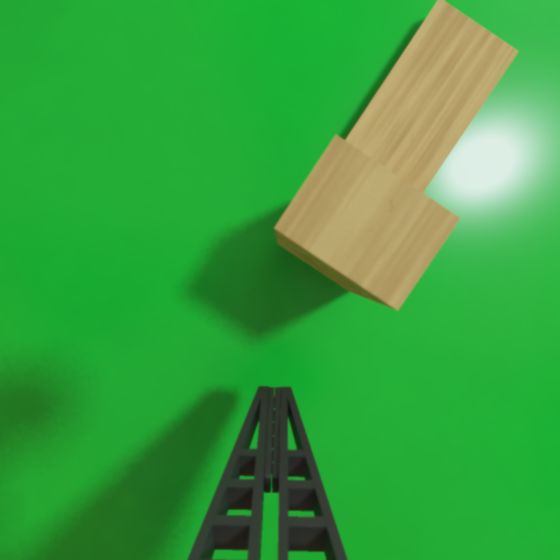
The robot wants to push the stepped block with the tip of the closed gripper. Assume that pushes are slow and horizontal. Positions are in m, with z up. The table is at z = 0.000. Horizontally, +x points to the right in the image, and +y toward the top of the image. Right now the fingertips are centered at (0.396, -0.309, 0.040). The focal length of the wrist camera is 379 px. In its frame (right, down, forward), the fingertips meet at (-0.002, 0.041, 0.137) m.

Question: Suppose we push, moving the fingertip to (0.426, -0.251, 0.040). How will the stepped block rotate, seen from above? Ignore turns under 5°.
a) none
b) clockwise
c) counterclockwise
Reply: a
